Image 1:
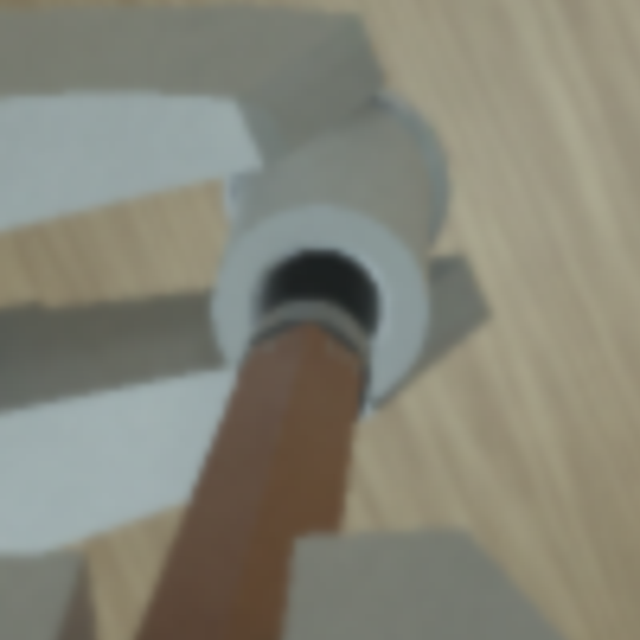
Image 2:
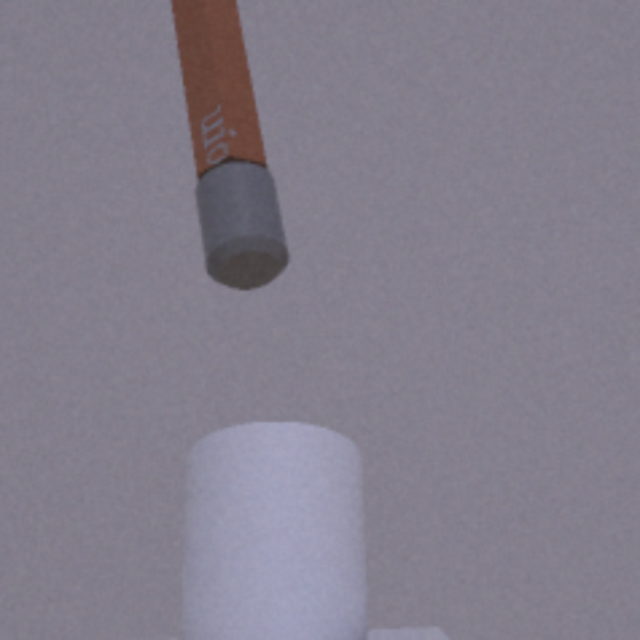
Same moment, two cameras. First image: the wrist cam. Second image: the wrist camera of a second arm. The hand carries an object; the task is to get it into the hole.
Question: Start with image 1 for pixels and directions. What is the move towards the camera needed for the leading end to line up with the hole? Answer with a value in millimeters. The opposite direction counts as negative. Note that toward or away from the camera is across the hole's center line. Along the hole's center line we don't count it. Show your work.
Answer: Image 1: leading end at (308, 360), hole at (320, 310)
Image 2: leading end at (249, 270), hole at (275, 461)
Let g be the gap along the axis, d the offset away from image 1's camera, and s the offset to the right in image 1
s ≈ -0.3 mm
In image 1 it looks 3.2 mm out along the axis: 0.29 g + 0.96 d = 3.2
In image 2 it looks 17.9 mm out along the axis: 0.9 g + 0.26 d - 0.35 s = 17.9
Solving: g = 20.6 mm, d = -2.9 mm
=> -2.9

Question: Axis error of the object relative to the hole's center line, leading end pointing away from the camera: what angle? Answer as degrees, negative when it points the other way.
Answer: +9
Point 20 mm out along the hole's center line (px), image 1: (307, 401)
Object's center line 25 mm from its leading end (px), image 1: (292, 424)
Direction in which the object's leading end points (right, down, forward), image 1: [-0.01, -0.01, 1.00]
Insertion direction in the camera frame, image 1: [0.00, -0.18, 0.98]
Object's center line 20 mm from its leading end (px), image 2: (223, 117)
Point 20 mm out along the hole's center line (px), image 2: (275, 267)
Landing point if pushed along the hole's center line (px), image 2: (246, 468)
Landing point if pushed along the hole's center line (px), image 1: (321, 270)
